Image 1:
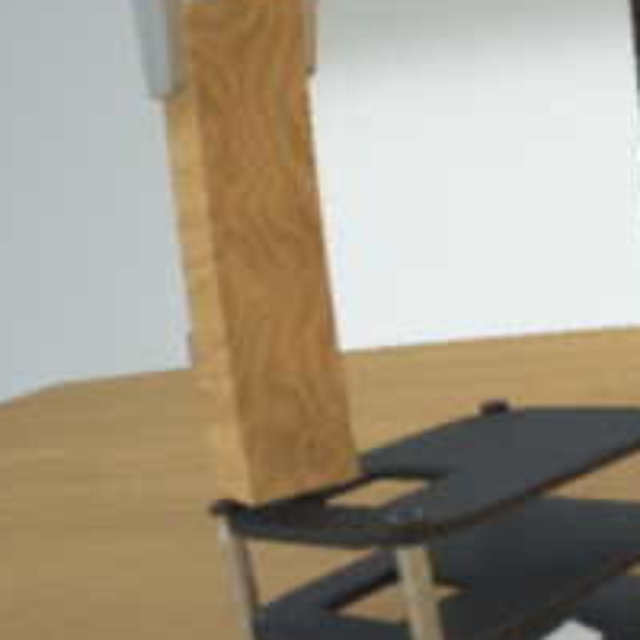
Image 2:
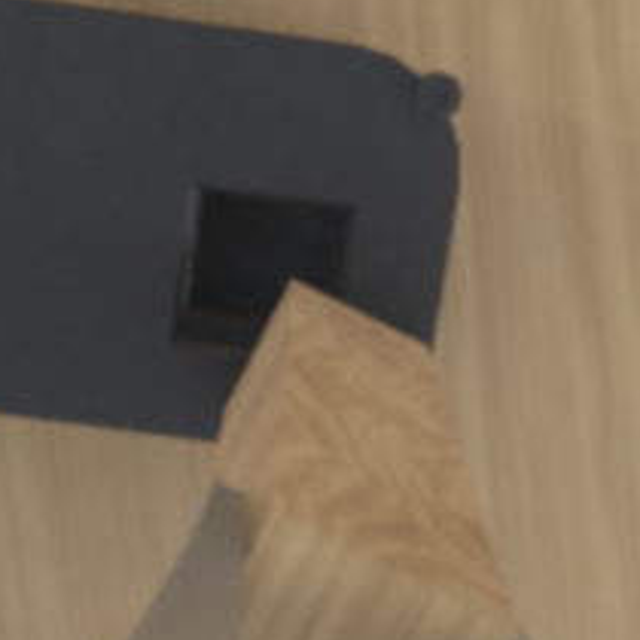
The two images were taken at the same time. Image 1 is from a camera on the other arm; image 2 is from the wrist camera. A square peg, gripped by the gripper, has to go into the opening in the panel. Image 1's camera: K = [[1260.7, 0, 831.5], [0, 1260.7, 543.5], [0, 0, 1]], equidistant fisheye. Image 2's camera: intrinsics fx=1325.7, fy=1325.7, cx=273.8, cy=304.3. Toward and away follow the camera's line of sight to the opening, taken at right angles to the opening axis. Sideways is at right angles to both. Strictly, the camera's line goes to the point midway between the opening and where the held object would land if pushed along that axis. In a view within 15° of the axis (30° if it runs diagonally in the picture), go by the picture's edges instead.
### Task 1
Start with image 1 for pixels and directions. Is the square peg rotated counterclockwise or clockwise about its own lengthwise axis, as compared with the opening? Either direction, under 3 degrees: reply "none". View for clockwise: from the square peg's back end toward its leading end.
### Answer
clockwise

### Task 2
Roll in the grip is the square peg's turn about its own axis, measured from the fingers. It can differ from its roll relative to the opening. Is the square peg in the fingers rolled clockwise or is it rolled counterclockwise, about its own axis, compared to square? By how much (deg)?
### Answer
clockwise, 2.8 degrees

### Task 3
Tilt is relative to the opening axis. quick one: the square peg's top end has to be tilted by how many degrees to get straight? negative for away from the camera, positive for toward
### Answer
+2.2°

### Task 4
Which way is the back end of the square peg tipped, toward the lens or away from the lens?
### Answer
Away from the lens

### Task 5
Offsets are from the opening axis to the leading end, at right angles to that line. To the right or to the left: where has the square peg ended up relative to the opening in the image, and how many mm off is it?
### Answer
To the left, 16.6 mm
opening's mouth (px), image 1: (376, 484)
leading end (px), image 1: (287, 485)
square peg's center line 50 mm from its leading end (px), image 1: (247, 218)
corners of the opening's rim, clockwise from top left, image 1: (295, 498), (378, 466), (458, 470), (374, 504)
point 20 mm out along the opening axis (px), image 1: (358, 379)
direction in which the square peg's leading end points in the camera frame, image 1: [0.09, 0.96, 0.27]
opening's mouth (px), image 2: (263, 276)
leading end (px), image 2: (325, 377)
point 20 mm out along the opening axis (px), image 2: (262, 304)
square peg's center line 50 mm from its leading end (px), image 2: (329, 503)
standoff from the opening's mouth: 2.4 mm
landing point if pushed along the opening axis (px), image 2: (324, 373)
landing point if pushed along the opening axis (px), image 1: (289, 497)

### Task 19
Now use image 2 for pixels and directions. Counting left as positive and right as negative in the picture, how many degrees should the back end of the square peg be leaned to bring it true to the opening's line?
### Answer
-2.0°
